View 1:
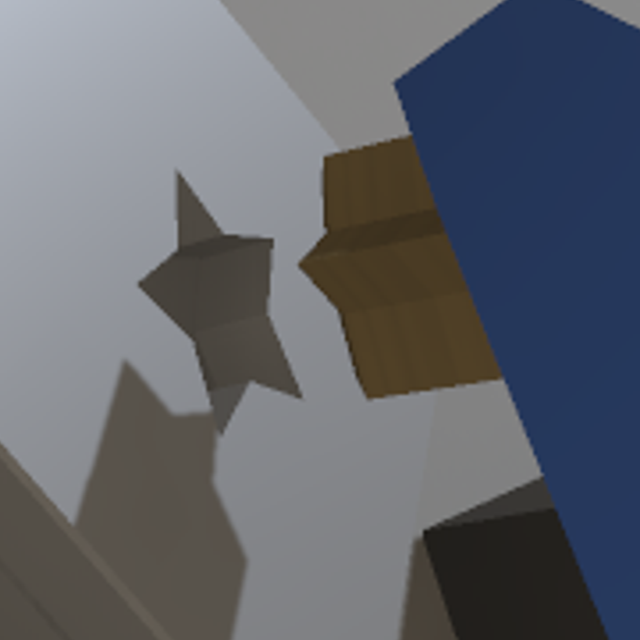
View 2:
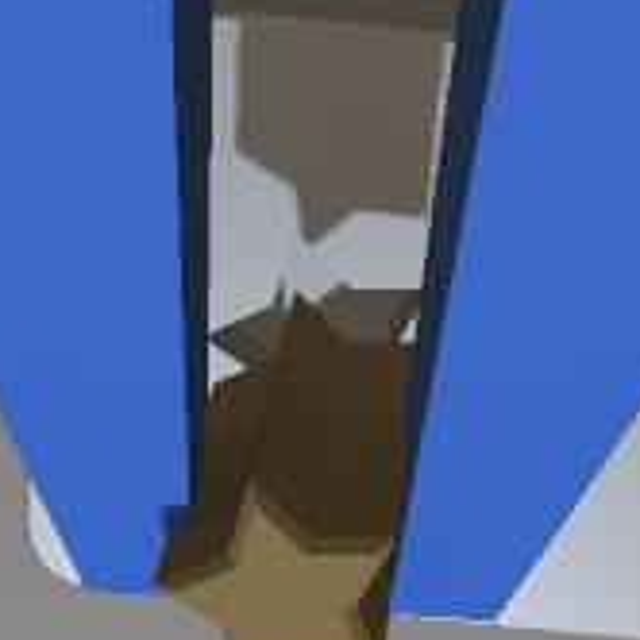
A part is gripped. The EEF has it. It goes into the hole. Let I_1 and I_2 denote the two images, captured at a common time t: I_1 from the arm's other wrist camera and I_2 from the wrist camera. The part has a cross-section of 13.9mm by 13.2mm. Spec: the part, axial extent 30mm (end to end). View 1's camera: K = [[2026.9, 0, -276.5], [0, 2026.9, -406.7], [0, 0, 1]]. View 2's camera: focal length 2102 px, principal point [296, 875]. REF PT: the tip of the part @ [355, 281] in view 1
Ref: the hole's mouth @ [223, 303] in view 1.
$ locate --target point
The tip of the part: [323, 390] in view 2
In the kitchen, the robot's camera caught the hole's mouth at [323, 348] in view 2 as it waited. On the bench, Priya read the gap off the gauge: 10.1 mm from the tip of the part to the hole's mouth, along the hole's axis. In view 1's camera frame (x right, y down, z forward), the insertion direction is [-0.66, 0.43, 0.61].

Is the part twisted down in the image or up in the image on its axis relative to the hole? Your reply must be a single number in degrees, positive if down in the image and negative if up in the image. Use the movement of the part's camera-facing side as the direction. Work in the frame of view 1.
1
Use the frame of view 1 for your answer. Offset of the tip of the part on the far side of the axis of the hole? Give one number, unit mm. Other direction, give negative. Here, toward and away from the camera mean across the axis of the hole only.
-1.0
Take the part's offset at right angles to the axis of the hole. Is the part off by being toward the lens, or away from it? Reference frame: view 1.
Toward the lens, 1.0 mm.
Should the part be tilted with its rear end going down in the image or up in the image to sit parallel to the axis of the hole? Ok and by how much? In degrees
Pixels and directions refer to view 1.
up, 3 degrees
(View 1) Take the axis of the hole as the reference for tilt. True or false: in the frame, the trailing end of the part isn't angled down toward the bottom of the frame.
False
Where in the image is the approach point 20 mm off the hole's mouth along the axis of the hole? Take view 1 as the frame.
[507, 227]
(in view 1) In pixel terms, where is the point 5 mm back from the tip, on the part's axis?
[431, 266]
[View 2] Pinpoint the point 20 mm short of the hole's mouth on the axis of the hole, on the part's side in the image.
[316, 472]
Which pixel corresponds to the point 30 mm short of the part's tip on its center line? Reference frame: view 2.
[283, 600]
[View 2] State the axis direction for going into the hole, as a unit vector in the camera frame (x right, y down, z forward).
[0.03, -0.59, 0.81]
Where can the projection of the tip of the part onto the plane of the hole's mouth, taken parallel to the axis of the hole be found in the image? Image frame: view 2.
[326, 332]
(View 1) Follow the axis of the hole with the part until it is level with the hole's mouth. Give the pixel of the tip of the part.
[217, 317]
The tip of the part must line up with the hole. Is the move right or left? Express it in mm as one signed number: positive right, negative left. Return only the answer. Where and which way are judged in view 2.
-0.2
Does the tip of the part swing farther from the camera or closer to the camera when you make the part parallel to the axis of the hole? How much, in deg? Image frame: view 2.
closer, 1 degree
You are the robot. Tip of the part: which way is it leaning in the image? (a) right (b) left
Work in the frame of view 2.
a
